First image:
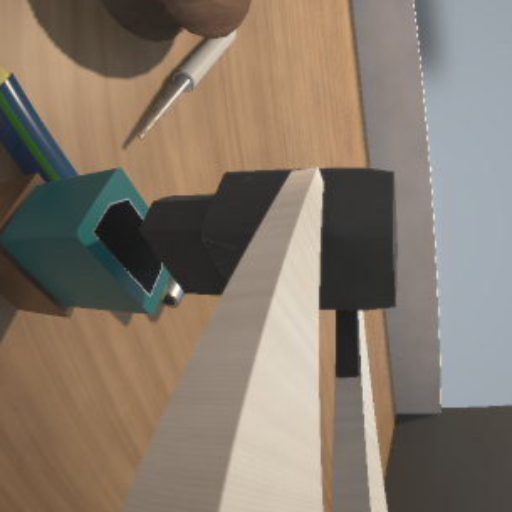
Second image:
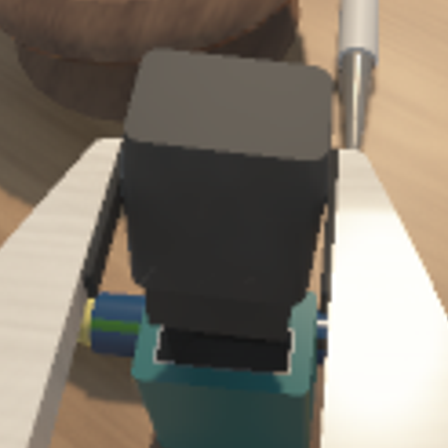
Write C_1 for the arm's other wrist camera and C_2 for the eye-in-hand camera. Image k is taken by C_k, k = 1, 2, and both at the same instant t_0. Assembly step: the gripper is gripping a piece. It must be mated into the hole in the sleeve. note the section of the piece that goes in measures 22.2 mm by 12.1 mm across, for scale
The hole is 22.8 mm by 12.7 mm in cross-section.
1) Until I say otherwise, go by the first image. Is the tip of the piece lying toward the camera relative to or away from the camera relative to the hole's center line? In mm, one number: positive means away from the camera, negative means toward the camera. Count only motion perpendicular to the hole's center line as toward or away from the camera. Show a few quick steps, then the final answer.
The first image: tip at (171, 241), hole at (134, 243)
The second image: tip at (221, 302), hole at (225, 335)
Let g be the gap along the axis, d the offset away from the first image's camera, and s the offset downward in the first image
s ≈ -0.1 mm
In the first image it looks 8.3 mm out along the axis: 0.72 g + 0.69 d = 8.3
In the second image it looks 0.1 mm across the axis (right is positive): 0.91 d + 0.43 s = 0.1
Solving: g = 11.4 mm, d = 0.2 mm
Answer: +0.2
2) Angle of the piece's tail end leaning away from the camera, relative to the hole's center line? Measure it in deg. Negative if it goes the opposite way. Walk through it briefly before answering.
Tip at (171, 241)
30 mm back along its center line: (303, 242)
If it were straight, that would be at (298, 235)
The difference has a component of 5.3 px away from the camera
At about 1.85 px/mm, that's 5.3 / 1.85 = 2.9 mm
Its tail end leans asin(2.9 / 30) = 6° that way, so its tip points toward the camera
Answer: +6
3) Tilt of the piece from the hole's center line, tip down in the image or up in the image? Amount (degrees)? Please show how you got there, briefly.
Tip at (171, 241)
30 mm back along its center line: (303, 242)
If it were straight, that would be at (298, 235)
The difference has a component of 7.6 px down in the image
At about 5.29 px/mm, that's 7.6 / 5.29 = 1.4 mm
Its tail end leans asin(1.4 / 30) = 3° that way, so its tip points up in the image
Answer: 3° up
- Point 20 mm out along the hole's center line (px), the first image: (203, 240)
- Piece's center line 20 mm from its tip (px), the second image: (224, 232)
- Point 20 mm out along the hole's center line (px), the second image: (216, 276)
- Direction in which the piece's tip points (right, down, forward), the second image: [-0.06, 0.69, 0.72]
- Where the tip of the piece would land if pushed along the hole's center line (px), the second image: (226, 334)
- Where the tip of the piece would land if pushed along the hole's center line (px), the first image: (134, 243)
